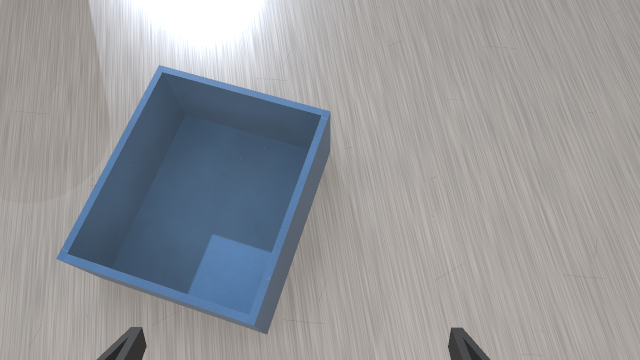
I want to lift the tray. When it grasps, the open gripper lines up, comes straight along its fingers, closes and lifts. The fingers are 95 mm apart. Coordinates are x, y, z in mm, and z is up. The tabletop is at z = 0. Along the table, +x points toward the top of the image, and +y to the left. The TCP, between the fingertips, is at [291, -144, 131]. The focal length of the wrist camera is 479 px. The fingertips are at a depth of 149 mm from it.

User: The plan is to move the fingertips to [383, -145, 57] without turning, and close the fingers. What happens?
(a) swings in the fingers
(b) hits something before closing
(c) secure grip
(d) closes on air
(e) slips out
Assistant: d
